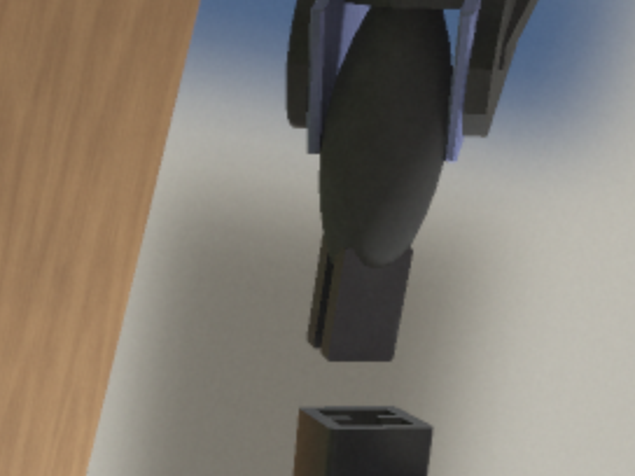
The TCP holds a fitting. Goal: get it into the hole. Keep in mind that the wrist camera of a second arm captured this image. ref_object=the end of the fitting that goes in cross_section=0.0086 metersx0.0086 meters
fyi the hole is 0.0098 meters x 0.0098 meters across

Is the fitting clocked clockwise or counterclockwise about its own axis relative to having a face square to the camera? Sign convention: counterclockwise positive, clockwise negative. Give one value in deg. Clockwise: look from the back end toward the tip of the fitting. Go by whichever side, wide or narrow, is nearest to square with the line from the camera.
22

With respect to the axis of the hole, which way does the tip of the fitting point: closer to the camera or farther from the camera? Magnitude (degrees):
7° farther

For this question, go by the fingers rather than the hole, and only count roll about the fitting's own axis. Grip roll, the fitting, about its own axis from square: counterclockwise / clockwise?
Counterclockwise

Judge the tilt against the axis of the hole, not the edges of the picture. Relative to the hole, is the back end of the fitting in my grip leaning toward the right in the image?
Yes

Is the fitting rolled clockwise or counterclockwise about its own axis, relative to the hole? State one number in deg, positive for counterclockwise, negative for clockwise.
1

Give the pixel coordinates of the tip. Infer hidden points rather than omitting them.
(348, 351)

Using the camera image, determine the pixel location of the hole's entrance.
(364, 417)

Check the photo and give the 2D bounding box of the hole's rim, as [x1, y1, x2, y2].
[317, 409, 413, 425]

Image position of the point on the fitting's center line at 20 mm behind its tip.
(374, 195)

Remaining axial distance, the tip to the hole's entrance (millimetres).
8.6 mm

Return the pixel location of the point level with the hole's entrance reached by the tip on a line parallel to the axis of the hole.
(341, 416)
